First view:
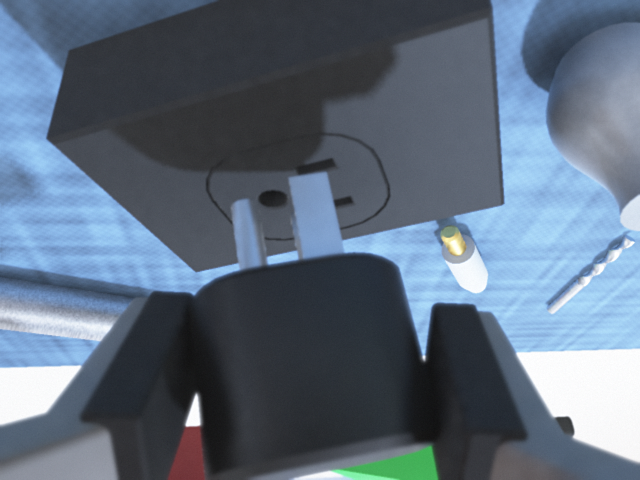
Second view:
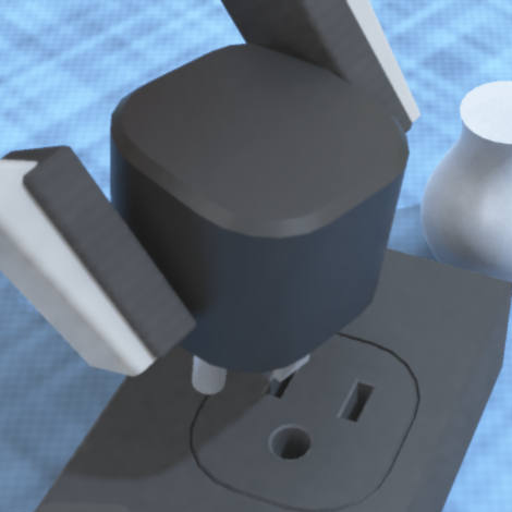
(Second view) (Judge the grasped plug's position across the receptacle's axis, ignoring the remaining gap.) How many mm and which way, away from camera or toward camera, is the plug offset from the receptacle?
5 mm away from the camera.
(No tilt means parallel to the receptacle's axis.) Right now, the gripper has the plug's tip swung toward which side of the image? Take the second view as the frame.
Left
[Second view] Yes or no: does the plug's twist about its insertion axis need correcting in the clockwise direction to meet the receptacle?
No
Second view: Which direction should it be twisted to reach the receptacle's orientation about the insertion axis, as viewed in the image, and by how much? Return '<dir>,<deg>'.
counterclockwise,18
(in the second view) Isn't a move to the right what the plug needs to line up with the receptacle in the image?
Yes
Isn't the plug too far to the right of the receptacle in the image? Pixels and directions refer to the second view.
No
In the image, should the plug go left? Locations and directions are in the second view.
No
